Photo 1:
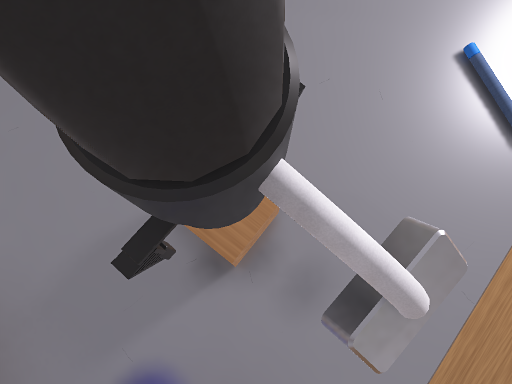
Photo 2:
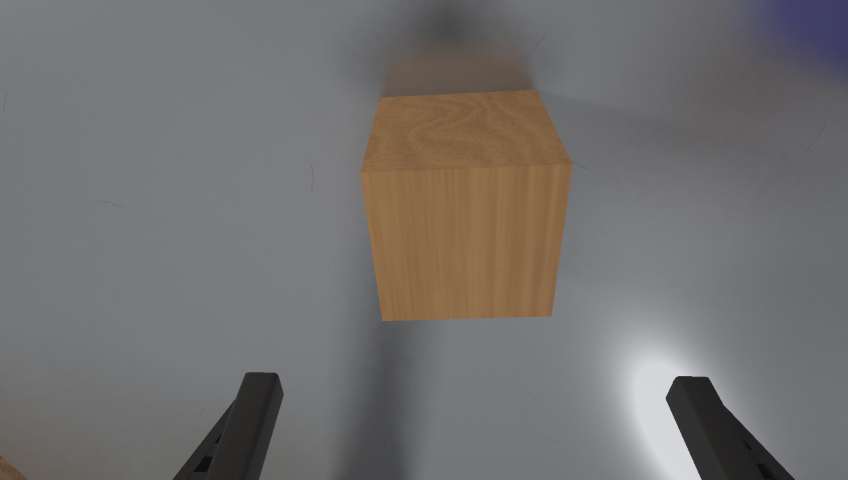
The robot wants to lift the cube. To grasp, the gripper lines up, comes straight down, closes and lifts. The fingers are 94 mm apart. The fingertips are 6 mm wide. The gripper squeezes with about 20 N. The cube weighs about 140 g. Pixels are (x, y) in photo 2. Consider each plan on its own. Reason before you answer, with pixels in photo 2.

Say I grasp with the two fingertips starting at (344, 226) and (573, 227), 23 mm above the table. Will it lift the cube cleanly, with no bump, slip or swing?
Way in: clear.
The fingers overlap it by 39 mm from their tips.
Width at the pads: 61 mm
Once gripped, the pads press on it head-on.
Weight: about 140 g
Center of mass: (461, 202), 17 mm horizontally from the middle of where it's gripped
The pads can hold that.
Answer: Yes.

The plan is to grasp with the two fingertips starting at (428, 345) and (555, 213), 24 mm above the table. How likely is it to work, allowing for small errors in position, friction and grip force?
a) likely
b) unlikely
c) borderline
Way in: clear.
The fingers overlap it by 38 mm from their tips.
They only catch its edge, so the first finger pushes it aside.
Answer: b

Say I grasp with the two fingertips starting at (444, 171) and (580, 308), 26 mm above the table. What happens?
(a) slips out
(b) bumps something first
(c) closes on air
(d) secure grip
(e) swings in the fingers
Way in: a finger hits the cube at (440, 202).
Answer: b

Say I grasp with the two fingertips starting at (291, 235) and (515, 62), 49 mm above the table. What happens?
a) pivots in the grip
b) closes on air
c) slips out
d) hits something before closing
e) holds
Way in: clear.
The fingers overlap it by 13 mm from their tips.
They meet a corner or a slope.
That's too steep for friction to hold.
Answer: c

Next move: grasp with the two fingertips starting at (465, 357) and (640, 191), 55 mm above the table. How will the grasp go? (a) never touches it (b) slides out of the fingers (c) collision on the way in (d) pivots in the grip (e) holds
Way in: clear.
The fingers overlap it by 6 mm from their tips.
They meet a corner or a slope.
That's too steep for friction to hold.
Answer: b

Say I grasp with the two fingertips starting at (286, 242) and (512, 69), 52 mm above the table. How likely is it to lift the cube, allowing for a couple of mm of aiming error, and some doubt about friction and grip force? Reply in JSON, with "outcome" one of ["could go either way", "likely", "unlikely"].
Way in: clear.
The fingers overlap it by 10 mm from their tips.
They meet a corner or a slope.
That's too steep for friction to hold.
Answer: {"outcome": "unlikely"}

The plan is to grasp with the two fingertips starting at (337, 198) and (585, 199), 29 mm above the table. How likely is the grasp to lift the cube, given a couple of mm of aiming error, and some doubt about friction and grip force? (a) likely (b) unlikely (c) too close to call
Way in: clear.
The fingers overlap it by 32 mm from their tips.
Width at the pads: 61 mm
Once gripped, the pads press on it head-on.
Weight: about 140 g
Center of mass: (461, 202), 1 mm horizontally from the middle of where it's gripped
The pads can hold that.
Answer: a

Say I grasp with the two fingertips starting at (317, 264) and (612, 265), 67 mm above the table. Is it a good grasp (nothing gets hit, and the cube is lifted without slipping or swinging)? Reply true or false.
Way in: clear.
Between the pads: nothing. They close 6 mm short of it.
Answer: false
